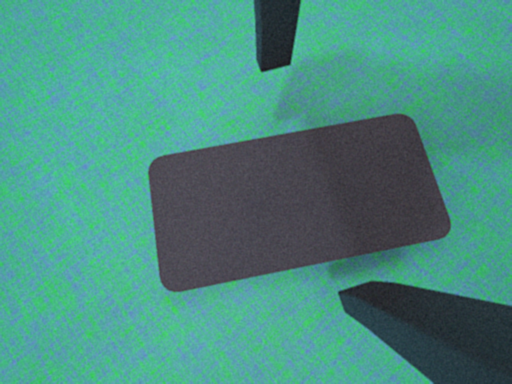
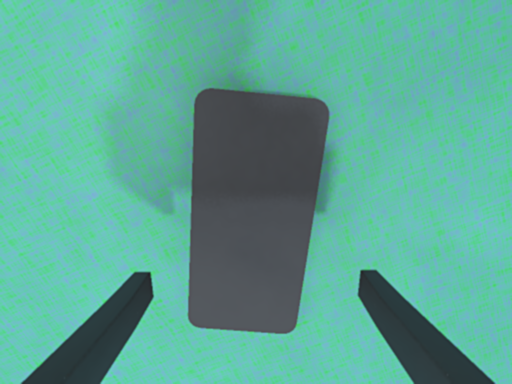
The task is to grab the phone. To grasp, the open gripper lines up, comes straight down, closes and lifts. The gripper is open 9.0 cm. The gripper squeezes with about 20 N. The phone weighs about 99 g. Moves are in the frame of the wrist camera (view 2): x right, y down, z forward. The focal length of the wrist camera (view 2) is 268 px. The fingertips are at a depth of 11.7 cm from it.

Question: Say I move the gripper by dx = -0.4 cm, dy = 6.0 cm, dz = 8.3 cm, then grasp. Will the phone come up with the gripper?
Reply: No

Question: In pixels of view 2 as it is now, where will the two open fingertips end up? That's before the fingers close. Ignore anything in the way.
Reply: (190, 327) and (311, 326)

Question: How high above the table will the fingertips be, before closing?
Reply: 0.4 cm

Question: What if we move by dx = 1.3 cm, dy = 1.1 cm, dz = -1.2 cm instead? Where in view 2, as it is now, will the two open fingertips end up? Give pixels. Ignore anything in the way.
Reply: (173, 322) and (403, 320)

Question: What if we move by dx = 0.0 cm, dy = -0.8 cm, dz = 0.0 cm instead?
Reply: (152, 267) and (358, 265)

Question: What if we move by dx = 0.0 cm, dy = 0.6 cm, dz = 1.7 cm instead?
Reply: (165, 284) and (345, 283)

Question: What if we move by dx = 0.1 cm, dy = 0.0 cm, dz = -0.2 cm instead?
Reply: (152, 286) and (362, 284)

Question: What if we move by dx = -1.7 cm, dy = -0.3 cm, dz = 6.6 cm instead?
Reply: (164, 247) and (296, 246)

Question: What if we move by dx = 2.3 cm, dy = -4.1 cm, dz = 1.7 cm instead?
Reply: (210, 190) and (390, 189)
